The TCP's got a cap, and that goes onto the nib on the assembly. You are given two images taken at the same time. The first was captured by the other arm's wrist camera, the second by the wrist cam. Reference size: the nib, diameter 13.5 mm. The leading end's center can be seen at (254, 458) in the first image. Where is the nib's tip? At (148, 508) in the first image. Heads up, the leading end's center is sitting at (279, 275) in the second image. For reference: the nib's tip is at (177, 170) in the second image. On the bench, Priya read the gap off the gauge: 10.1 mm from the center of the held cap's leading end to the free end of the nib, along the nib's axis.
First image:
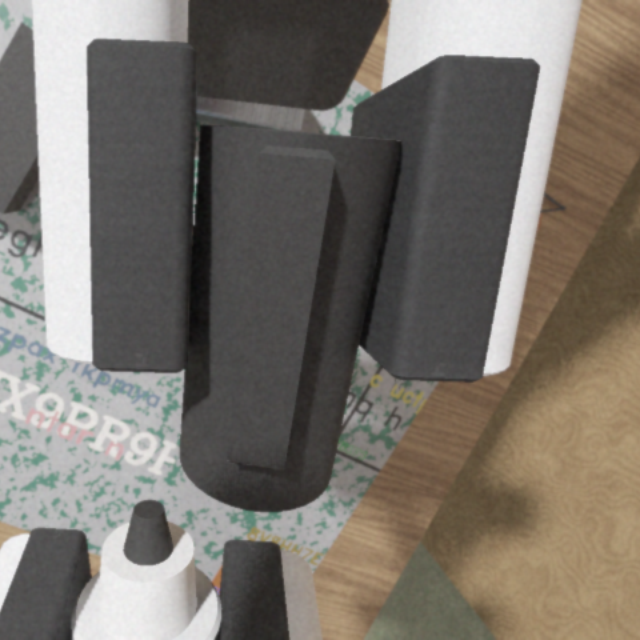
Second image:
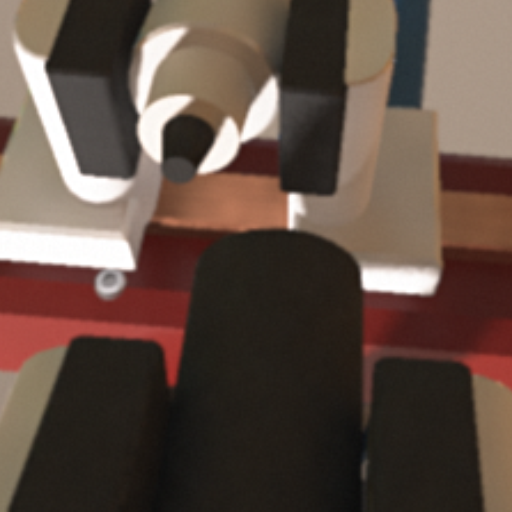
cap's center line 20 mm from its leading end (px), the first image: (275, 299)
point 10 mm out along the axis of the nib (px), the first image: (149, 439)
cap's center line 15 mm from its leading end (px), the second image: (266, 423)
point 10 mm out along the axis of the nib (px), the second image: (157, 238)
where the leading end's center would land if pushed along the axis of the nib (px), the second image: (288, 204)
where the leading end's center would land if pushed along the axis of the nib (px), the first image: (249, 532)

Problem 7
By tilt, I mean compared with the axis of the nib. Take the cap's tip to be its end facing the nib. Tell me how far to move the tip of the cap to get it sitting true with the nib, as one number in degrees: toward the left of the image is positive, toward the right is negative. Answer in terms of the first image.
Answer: -2°

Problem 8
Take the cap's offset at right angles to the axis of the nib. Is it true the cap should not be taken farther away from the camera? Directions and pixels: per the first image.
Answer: No

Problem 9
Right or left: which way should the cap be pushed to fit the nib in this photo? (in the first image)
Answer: It should be pushed to the left.

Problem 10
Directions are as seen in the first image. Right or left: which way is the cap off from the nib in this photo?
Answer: It's off to the right.

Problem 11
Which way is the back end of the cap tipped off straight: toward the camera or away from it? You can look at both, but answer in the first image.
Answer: The back end is tipped toward the camera.
